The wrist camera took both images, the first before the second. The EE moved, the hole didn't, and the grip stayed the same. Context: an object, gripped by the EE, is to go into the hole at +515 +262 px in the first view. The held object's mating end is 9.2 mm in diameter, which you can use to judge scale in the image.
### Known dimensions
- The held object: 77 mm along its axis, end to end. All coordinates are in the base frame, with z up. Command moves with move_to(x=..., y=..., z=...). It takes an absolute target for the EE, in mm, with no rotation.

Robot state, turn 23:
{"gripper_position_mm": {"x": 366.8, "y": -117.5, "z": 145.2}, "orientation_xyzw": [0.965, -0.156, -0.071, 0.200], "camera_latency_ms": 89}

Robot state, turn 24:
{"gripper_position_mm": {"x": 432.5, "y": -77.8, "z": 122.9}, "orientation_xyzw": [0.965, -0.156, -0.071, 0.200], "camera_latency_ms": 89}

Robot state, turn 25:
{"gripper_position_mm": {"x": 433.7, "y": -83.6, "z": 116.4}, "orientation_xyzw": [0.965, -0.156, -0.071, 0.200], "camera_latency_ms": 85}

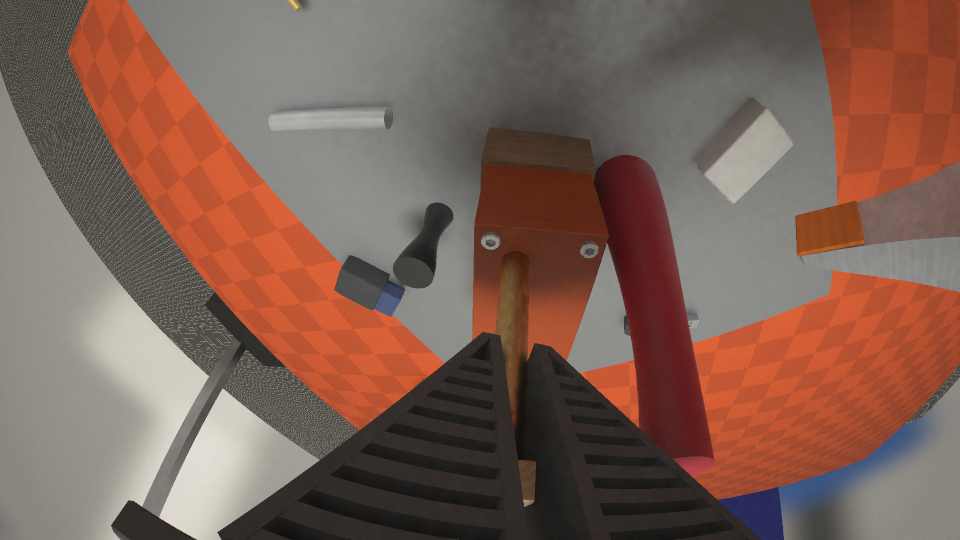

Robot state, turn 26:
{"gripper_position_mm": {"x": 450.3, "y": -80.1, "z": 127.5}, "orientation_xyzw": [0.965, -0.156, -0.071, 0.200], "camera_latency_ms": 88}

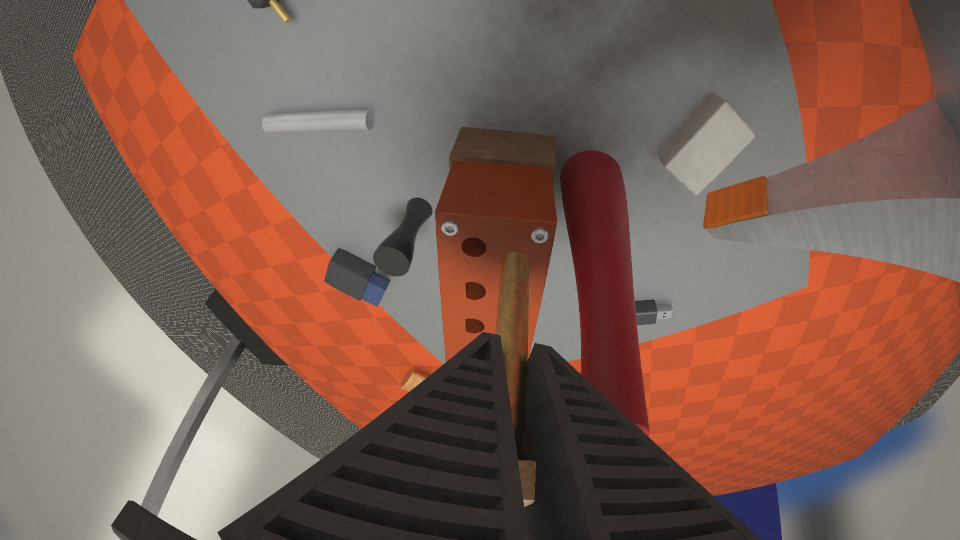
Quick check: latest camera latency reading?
88 ms
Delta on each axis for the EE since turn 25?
{"x": 16.6, "y": 3.5, "z": 11.1}
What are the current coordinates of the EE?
{"x": 450.3, "y": -80.1, "z": 127.5}
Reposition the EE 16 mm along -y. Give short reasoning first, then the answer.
Now at {"x": 450.3, "y": -80.1, "z": 127.5}
Move by {"x": 0.0, "y": -16.0, "z": 0.0}
x: 450.3 + 0.0 = 450.3
y: -80.1 - 16.0 = -96.1
z: 127.5 + 0.0 = 127.5
Answer: move_to(x=450.3, y=-96.1, z=127.5)
